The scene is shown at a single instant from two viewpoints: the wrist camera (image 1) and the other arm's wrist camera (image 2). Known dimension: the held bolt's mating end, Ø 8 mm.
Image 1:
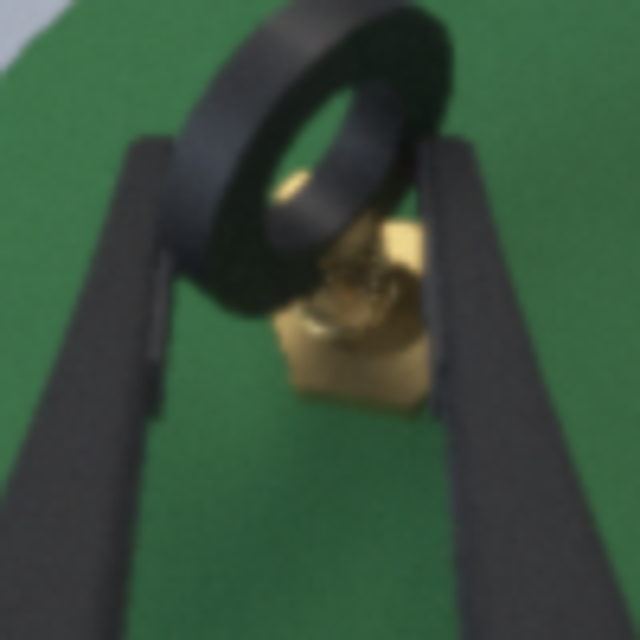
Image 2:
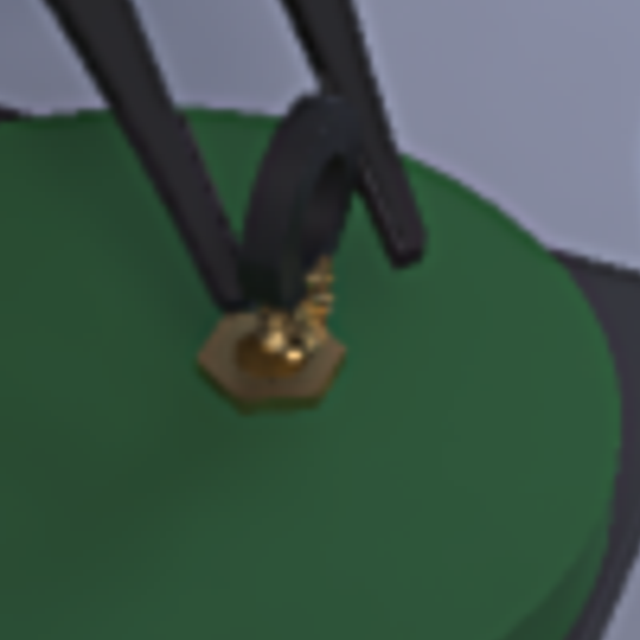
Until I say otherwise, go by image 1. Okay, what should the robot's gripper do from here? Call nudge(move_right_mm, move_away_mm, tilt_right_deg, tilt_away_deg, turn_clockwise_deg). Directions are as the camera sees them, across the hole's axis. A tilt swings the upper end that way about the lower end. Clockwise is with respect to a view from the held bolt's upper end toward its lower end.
nudge(2.4, -0.3, 3, 0, 0)
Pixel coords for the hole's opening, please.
(376, 306)
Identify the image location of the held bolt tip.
(342, 292)
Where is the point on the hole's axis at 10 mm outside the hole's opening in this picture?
(370, 235)
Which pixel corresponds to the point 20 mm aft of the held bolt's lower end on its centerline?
(308, 137)
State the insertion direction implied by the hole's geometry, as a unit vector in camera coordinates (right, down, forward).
[0.06, 0.64, 0.76]
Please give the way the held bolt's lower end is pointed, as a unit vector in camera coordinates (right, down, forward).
[0.12, 0.64, 0.76]
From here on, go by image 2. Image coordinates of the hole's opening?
(270, 353)
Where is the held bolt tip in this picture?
(291, 334)
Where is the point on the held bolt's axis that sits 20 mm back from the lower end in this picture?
(302, 194)
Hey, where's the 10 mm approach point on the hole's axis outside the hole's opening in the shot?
(270, 286)
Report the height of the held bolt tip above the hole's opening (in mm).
2.2
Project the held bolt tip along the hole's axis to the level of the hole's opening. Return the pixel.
(291, 349)
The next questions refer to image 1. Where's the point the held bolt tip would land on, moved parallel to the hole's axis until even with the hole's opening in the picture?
(343, 306)
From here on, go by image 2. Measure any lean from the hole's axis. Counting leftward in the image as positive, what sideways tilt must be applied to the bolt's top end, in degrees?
3°
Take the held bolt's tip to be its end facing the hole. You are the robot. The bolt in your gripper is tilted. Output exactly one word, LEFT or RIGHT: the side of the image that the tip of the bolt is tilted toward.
LEFT
